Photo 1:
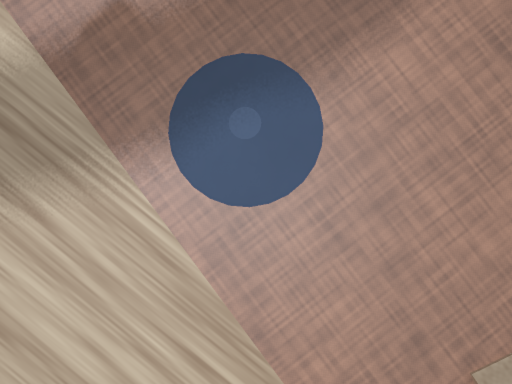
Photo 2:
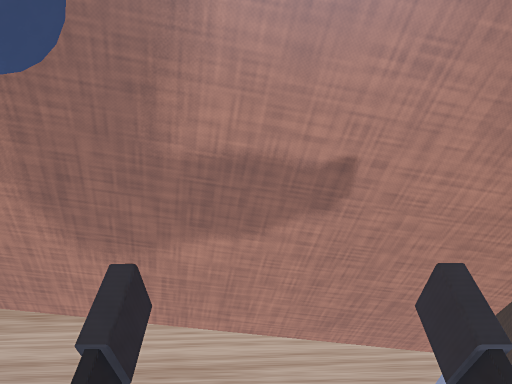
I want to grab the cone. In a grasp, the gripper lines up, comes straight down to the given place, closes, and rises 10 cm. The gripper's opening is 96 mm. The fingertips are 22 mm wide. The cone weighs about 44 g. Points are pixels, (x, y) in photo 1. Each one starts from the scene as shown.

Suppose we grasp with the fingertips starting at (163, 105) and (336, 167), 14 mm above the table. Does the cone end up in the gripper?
No

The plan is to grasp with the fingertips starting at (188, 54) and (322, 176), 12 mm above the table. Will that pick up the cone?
No.
